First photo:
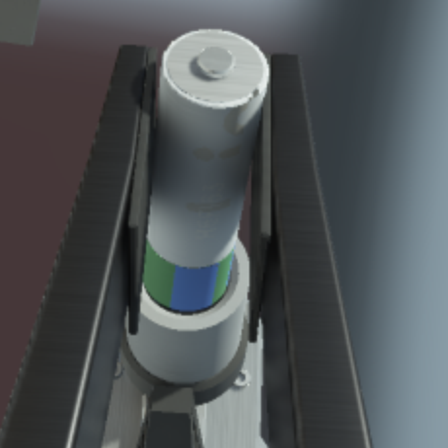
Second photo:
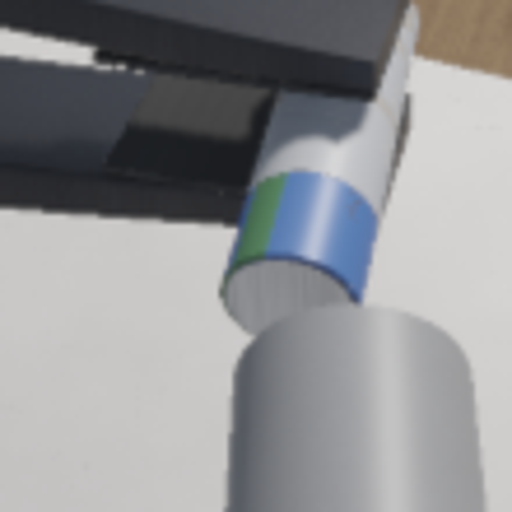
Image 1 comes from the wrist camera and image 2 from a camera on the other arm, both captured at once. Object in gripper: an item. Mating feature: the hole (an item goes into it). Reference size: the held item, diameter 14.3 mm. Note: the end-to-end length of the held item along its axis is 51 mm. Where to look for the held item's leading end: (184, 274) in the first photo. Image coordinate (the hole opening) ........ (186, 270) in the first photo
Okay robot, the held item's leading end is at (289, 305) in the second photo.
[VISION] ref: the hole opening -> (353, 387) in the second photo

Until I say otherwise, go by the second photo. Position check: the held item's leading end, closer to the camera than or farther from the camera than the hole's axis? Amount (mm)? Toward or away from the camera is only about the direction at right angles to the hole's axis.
0.3 mm farther

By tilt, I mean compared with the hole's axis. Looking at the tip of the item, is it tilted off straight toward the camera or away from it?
Away

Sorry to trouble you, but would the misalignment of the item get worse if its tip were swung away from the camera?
Yes

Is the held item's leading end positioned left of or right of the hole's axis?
Left

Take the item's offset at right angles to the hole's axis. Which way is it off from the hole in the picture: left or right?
Left

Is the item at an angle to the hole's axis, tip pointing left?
Yes

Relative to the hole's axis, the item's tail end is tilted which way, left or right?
Right
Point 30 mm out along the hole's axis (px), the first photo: (190, 188)
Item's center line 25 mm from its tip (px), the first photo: (198, 181)
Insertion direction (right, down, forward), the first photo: [0.00, 0.53, 0.85]
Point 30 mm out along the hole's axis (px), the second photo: (349, 189)
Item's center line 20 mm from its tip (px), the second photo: (322, 175)
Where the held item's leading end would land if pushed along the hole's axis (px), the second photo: (286, 388)
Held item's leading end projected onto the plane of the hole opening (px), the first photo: (183, 302)
